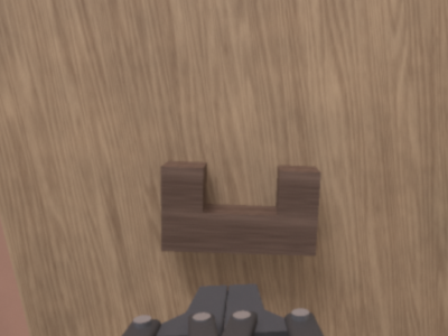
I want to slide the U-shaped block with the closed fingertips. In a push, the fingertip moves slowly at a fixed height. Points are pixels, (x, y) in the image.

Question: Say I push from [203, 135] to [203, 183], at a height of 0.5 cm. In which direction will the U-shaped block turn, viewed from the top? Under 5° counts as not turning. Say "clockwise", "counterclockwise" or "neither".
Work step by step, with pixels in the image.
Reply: In the image, it goes mostly down.
The center of mass is at [240, 213].
The push's line passes left of the center of mass.
Pushing down, left of the center of mass, turns it counterclockwise.
Answer: counterclockwise
